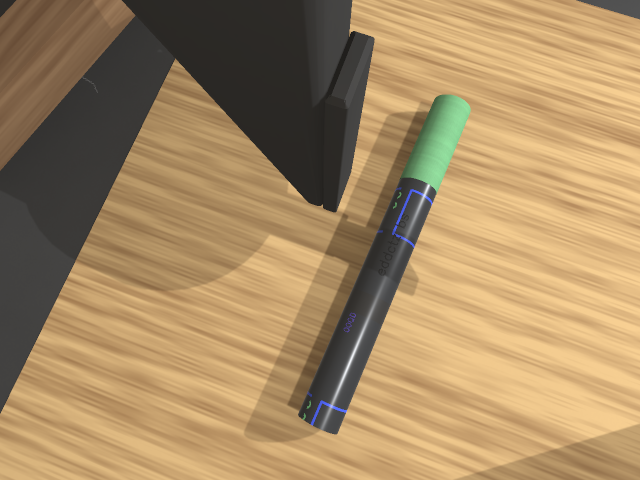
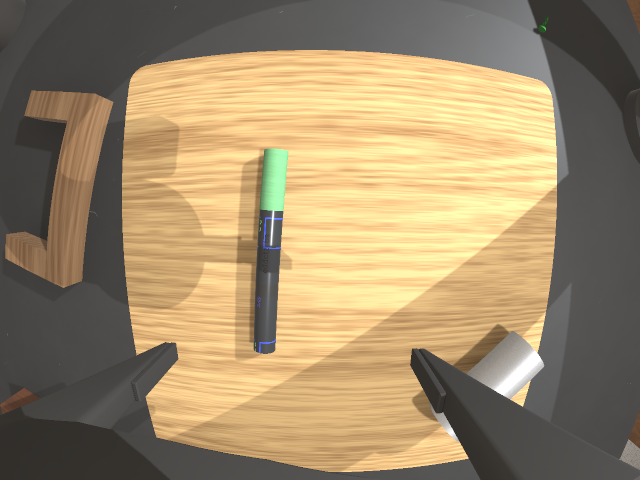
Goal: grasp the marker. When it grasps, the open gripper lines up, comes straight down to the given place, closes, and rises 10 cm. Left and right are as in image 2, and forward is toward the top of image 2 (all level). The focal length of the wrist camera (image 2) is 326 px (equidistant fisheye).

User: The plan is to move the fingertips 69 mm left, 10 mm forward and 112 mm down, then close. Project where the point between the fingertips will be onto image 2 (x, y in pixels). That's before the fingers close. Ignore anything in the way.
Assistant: [206, 267]

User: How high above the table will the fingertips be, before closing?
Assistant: 8 mm

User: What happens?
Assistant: A finger hits the marker on the way in.

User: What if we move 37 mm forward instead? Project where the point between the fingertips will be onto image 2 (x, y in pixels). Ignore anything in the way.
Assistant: [288, 255]

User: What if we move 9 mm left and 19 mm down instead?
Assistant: [273, 337]

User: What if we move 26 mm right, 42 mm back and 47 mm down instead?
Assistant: [349, 387]

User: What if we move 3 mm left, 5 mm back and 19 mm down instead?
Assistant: [288, 347]
